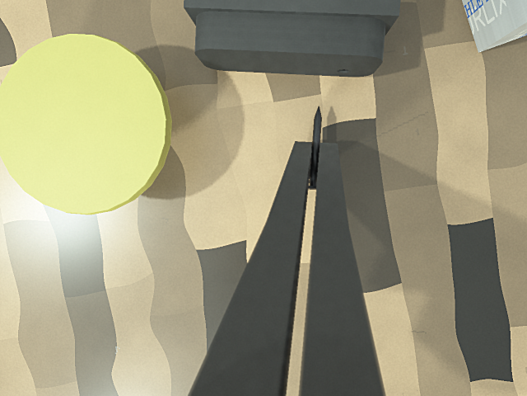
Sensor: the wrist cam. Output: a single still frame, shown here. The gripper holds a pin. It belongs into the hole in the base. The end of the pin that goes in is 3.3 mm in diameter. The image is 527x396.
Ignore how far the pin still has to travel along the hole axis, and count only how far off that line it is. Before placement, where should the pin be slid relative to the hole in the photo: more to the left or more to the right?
It should be slid more to the right.

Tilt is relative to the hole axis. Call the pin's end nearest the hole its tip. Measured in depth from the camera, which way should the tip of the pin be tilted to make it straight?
Toward the camera
